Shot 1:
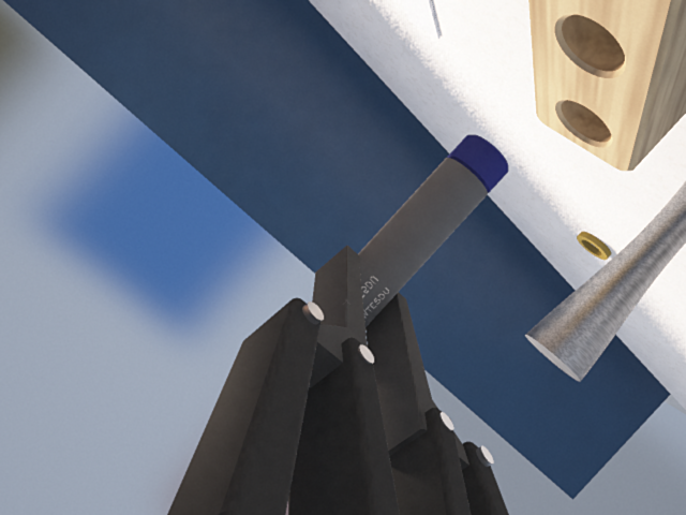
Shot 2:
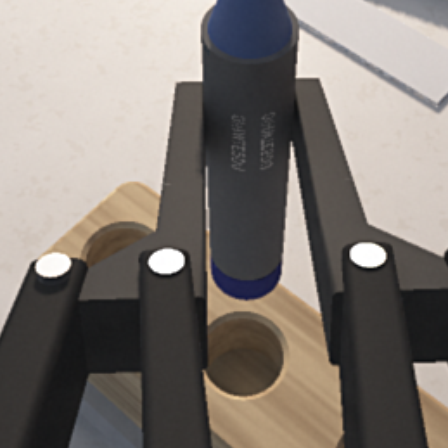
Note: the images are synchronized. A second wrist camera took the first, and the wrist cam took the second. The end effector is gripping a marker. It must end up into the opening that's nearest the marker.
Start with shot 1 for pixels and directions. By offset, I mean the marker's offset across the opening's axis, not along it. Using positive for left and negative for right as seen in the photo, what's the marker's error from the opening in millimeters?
+0.9 mm
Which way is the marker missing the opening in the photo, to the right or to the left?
It's missing it to the left.
